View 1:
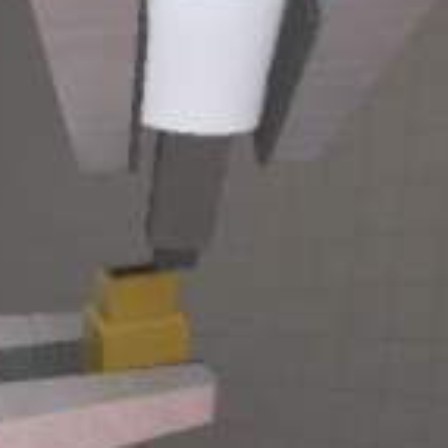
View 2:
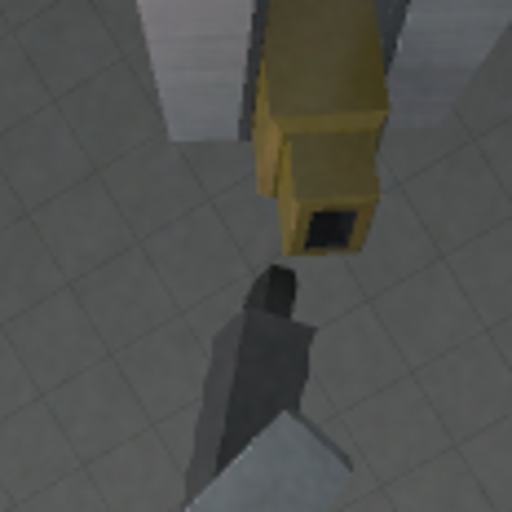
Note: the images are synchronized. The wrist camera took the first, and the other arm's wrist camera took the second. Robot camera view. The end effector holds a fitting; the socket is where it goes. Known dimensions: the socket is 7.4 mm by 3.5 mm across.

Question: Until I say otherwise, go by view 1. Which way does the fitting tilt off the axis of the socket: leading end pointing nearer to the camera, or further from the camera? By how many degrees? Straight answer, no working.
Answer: Further, 13.8°
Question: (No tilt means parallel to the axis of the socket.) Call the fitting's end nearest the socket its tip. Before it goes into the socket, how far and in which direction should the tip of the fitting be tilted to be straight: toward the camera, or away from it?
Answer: 13.8° toward the camera
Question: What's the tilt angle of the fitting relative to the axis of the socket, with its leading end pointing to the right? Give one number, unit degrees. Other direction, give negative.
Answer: -5.8
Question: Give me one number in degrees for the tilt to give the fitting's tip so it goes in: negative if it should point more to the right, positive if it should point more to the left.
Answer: -5.8°
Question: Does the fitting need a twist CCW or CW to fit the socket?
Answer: It needs a 15.9° twist CCW.
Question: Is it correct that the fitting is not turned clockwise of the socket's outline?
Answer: No
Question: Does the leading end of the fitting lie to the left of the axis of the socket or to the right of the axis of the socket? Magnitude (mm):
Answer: Right, 5.9 mm
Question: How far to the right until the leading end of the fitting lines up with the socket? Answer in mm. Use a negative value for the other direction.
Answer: -5.9
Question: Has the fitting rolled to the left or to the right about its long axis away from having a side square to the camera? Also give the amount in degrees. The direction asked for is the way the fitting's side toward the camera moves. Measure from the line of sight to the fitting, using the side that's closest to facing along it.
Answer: Unclear from this view: probably between 11.0° left and 24.0° right. A closer look or another angle would help.
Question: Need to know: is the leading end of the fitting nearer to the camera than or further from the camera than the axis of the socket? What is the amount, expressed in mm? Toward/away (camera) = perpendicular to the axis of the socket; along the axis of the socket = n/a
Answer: Nearer, 2.8 mm
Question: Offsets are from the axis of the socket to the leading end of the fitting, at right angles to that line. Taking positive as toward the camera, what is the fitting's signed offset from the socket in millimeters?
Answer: +2.8 mm
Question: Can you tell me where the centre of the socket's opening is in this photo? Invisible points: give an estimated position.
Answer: (134, 270)
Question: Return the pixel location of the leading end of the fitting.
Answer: (173, 265)
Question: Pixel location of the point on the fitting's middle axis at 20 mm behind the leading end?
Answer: (191, 150)
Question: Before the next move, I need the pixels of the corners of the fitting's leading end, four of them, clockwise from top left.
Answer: (156, 260), (189, 262), (190, 270), (157, 269)
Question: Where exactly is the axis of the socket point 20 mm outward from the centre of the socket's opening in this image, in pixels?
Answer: (135, 144)
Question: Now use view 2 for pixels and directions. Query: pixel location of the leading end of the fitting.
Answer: (273, 276)
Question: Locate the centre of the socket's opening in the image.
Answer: (330, 230)
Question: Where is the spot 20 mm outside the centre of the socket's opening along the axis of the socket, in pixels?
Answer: (358, 454)
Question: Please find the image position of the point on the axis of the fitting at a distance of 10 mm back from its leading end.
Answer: (254, 380)
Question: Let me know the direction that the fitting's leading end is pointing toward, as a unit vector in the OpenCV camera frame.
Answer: [0.21, -0.90, 0.38]
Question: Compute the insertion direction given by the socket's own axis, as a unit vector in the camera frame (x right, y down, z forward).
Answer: [-0.05, -0.92, 0.40]
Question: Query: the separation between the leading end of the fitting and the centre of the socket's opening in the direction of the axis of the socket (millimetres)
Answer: 2.1 mm
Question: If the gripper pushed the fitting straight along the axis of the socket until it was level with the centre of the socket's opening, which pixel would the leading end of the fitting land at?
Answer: (271, 254)
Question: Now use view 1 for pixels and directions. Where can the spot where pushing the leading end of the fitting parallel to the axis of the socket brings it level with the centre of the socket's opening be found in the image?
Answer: (172, 278)
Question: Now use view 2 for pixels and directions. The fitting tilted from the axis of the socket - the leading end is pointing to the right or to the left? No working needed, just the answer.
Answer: Right
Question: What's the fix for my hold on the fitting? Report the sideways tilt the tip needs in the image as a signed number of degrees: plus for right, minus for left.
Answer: -14.9°
